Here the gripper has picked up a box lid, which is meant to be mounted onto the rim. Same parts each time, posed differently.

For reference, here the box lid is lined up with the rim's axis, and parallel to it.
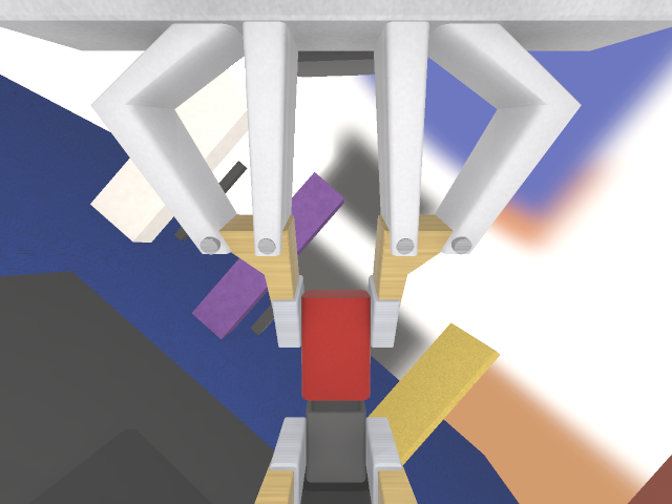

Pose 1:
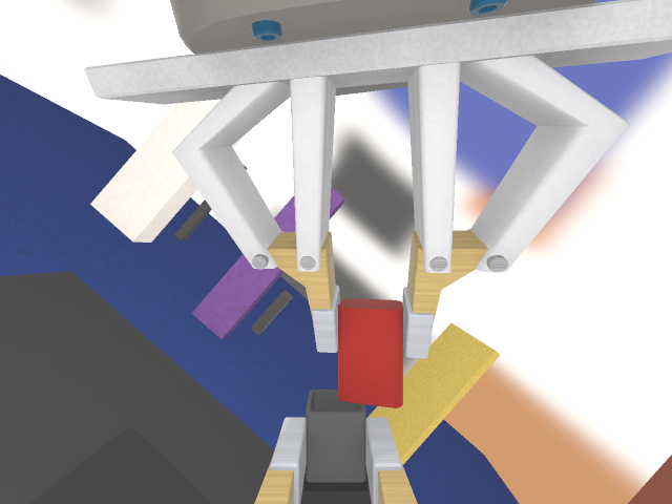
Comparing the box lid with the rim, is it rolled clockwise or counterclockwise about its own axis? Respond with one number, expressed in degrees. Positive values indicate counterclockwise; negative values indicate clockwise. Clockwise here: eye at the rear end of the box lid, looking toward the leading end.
-12
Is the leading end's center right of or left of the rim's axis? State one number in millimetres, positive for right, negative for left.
13.1
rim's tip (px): x=336, y=400
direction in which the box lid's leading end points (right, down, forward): [0.00, 1.00, 0.01]
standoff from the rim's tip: 0.2 mm

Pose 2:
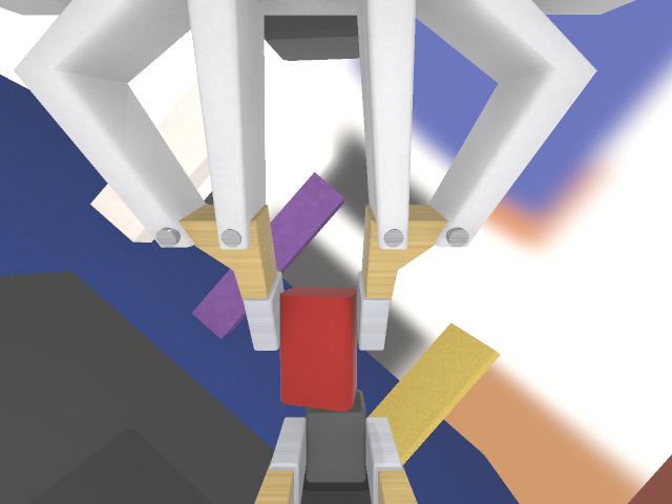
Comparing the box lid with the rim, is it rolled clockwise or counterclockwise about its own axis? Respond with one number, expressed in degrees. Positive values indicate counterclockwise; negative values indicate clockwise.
-11
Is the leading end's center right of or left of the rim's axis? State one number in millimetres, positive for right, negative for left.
-5.6
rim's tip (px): x=336, y=400
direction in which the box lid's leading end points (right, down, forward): [0.00, 1.00, 0.02]
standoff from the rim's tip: 7.0 mm

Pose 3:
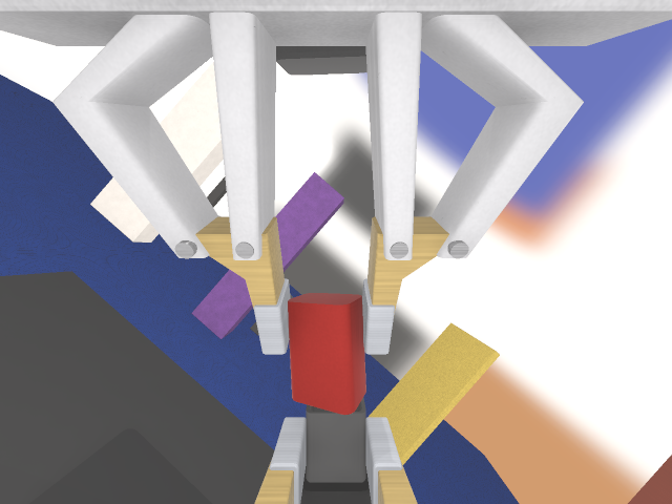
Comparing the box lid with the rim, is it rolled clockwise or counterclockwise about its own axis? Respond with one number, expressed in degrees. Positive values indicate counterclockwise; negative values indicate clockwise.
-26
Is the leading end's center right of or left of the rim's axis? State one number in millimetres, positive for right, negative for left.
-2.3
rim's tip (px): x=336, y=400
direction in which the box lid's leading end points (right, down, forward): [0.05, 1.00, 0.02]
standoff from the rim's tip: 4.0 mm

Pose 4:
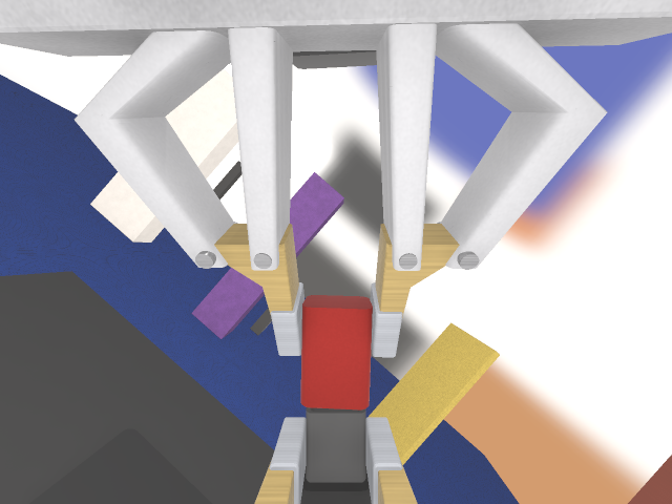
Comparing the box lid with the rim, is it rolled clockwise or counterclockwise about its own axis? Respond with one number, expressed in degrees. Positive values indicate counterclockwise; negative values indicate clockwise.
-2
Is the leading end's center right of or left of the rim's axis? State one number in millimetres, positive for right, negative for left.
-0.3
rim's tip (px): x=336, y=400
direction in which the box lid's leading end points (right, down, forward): [-0.03, 1.00, 0.06]
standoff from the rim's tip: 2.6 mm

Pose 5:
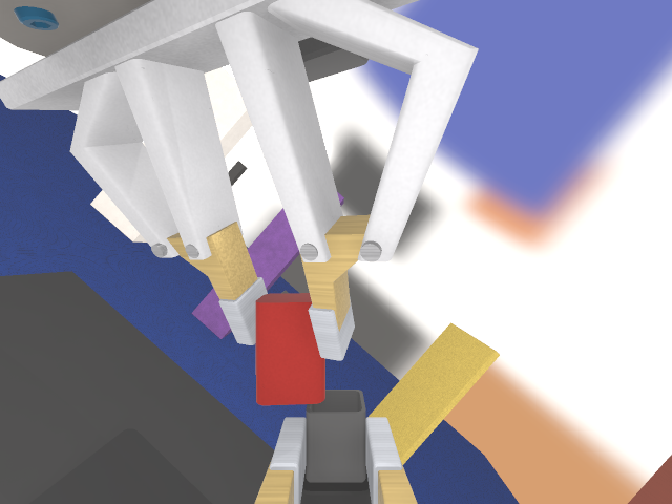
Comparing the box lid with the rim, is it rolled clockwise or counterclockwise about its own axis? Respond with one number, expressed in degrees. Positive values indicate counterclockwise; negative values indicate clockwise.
3
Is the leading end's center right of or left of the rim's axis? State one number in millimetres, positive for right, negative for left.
-15.7
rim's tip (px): x=336, y=400
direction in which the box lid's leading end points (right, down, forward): [0.00, 1.00, 0.02]
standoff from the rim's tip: 3.6 mm
